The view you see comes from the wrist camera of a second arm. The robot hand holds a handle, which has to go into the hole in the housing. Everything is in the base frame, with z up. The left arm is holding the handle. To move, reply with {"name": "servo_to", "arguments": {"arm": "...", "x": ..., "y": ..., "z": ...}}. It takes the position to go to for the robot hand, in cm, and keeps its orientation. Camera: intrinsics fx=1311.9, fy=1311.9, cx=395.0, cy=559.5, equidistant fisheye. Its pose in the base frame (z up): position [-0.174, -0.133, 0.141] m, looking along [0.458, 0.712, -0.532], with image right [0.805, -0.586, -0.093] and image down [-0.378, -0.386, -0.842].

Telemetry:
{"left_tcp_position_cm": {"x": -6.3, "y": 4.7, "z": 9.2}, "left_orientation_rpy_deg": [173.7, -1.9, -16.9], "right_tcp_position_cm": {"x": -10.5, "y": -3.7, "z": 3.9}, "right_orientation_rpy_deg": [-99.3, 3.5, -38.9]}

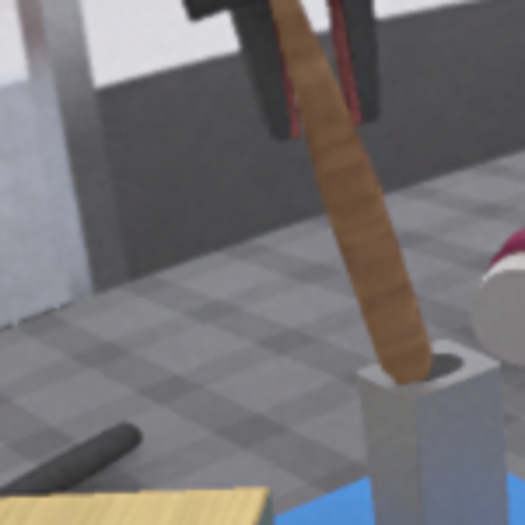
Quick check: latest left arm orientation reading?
[173.7, -1.9, -16.9]
